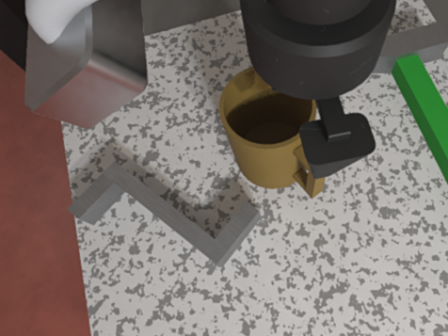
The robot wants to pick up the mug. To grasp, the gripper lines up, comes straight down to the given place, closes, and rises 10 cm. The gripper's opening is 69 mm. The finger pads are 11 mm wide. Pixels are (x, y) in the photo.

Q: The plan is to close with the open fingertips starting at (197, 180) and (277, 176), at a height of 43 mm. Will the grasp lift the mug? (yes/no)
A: no
